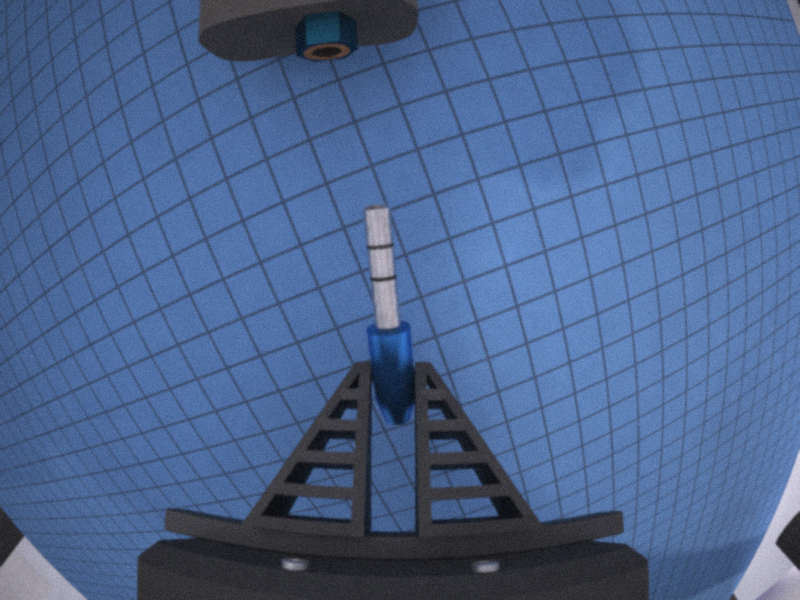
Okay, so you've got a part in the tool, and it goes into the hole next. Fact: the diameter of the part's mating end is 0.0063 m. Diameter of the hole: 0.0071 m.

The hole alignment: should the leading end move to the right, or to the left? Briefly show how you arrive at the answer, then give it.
Leading end at (376, 204), hole at (326, 52)
Gap along the axis ≈ 38.0 mm
Pushed straight in, it lands at (365, 47)
Its miss has a component of 38.7 px to the right
Scale that way ≈ 4.32 px/mm
Offset = 38.7 / 4.32 = 9.0 mm
Answer: left

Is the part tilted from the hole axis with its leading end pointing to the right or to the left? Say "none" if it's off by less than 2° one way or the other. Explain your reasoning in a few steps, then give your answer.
Leading end at (376, 204)
50 mm back along its center line: (395, 397)
If it were straight, that would be at (392, 397)
The difference has a component of 3.4 px to the right
At about 3.75 px/mm, that's 3.4 / 3.75 = 0.9 mm
Its back end leans asin(0.9 / 50) = 1° that way, so its leading end points to the left
Answer: none

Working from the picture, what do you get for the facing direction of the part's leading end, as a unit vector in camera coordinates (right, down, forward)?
[-0.09, -0.95, -0.28]

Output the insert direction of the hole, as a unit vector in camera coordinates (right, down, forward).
[-0.07, -0.96, -0.28]
